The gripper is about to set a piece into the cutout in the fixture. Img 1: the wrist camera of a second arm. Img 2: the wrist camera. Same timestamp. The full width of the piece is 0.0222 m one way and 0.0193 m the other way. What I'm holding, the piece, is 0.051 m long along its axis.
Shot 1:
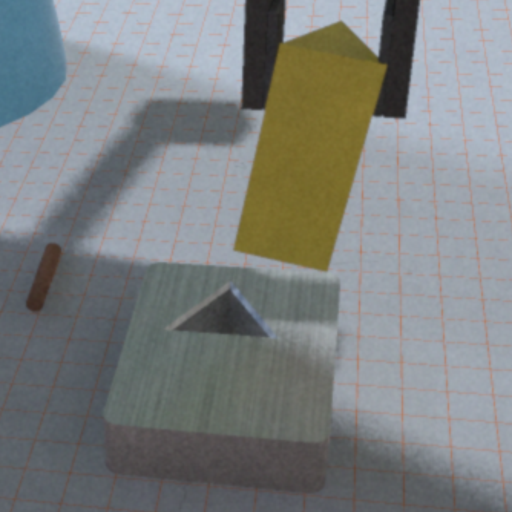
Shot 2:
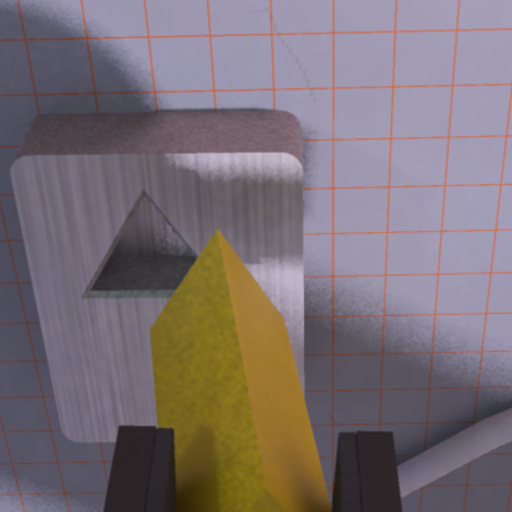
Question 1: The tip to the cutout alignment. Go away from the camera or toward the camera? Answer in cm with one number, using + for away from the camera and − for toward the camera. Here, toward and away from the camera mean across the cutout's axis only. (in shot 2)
0.82
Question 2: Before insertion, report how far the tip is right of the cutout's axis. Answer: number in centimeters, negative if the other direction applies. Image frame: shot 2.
1.17
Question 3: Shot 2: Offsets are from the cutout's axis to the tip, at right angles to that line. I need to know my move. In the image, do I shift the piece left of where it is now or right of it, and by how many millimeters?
Left of it, 11.7 mm
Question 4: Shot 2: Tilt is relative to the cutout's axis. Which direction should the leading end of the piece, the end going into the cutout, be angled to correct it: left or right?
right
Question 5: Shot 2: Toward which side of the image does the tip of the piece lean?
Left
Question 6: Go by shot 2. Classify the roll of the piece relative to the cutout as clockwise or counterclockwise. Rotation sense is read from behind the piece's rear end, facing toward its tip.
clockwise
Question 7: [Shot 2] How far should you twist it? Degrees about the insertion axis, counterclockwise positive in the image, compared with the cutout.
+3
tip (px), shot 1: (283, 247)
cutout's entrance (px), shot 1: (223, 315)
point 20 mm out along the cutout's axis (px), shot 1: (225, 243)
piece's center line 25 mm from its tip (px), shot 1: (307, 153)
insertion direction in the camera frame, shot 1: [0.06, 0.80, 0.60]
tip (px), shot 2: (217, 293)
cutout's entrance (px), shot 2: (151, 263)
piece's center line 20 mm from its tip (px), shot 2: (232, 379)
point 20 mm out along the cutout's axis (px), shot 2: (138, 338)
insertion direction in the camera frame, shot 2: [-0.01, -0.57, 0.82]
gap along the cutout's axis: 1.63 cm
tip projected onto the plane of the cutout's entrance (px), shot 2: (222, 234)
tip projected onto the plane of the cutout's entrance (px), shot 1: (279, 305)
